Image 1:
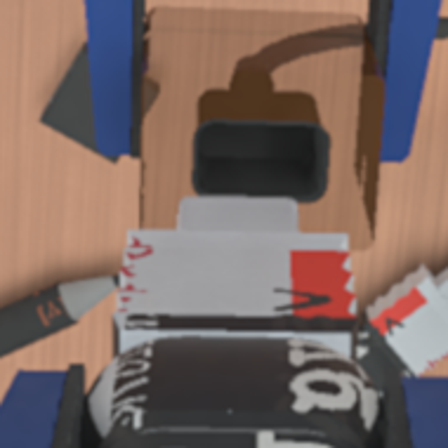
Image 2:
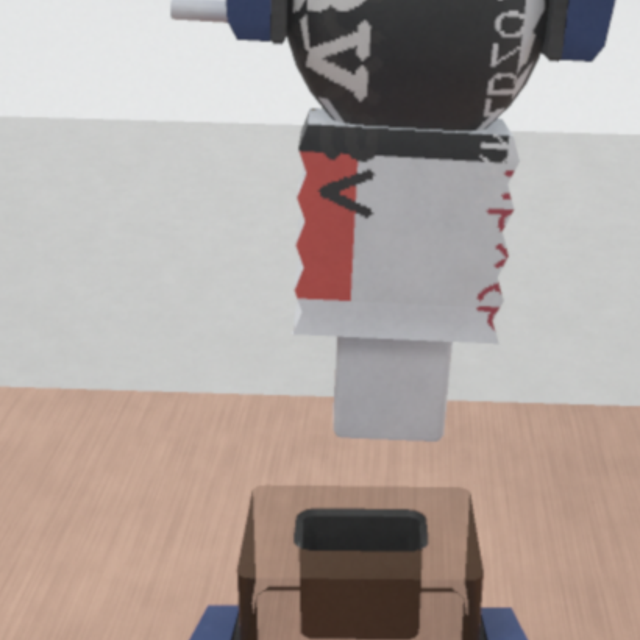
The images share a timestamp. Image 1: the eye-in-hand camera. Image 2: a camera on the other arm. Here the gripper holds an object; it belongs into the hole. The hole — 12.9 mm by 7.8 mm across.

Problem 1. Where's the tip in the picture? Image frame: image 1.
(238, 225)

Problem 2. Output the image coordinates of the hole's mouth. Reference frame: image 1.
(261, 162)

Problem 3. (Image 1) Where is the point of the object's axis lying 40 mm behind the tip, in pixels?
(233, 430)

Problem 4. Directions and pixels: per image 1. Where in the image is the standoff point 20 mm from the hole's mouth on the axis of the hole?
(271, 241)

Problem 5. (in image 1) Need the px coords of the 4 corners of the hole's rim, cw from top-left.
(199, 124), (326, 128), (321, 199), (196, 196)

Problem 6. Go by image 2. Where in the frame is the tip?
(387, 427)

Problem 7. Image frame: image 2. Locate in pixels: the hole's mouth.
(361, 529)

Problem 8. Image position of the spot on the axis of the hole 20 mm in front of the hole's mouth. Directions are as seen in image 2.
(363, 352)

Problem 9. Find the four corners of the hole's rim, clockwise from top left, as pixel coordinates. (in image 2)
(302, 510), (420, 511), (423, 548), (298, 547)

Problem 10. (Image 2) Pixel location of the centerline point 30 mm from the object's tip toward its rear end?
(408, 133)

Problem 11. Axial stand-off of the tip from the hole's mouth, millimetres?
10.8 mm

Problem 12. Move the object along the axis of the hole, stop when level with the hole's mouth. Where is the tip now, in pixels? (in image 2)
(385, 517)

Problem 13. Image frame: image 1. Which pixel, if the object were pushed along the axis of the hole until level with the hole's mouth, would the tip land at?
(234, 184)

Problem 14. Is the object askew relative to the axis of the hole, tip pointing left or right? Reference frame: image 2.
Left

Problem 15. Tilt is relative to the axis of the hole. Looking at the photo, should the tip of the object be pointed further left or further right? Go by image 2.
It should be pointed further right.

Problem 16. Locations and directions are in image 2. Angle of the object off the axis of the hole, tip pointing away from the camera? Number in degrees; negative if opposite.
+1

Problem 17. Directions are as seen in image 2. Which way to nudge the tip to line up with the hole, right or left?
Left

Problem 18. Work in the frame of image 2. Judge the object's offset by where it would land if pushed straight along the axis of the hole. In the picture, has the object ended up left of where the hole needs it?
No

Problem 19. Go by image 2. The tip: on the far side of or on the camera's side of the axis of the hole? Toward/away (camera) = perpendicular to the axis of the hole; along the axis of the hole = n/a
Far side

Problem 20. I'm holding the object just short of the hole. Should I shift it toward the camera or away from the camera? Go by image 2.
I should shift it toward the camera.

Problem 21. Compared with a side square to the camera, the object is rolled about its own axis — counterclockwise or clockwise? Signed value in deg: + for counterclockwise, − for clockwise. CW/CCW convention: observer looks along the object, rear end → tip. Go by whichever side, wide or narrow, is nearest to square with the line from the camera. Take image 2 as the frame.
+4

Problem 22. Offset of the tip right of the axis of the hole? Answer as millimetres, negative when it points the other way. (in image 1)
-2.9

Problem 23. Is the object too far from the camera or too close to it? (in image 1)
Too far from the camera, by 2.1 mm.

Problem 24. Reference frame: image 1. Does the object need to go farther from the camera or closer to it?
Closer to the camera, by 2.1 mm.
